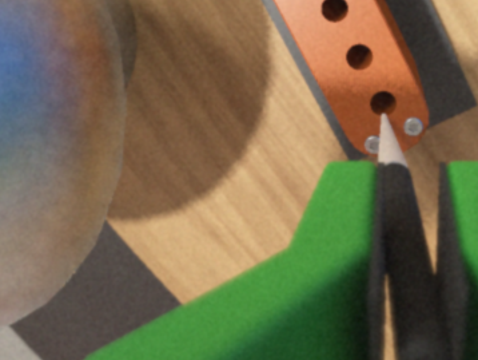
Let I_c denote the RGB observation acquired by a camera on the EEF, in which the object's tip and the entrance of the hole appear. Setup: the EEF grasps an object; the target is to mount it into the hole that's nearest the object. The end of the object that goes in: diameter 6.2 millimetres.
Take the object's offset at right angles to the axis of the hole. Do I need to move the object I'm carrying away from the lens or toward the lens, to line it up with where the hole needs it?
I need to move it toward the lens.
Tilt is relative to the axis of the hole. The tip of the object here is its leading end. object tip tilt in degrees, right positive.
-2
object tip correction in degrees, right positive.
2
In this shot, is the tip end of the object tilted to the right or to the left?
It's tilted to the left.
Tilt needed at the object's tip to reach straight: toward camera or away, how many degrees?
Toward, 2°
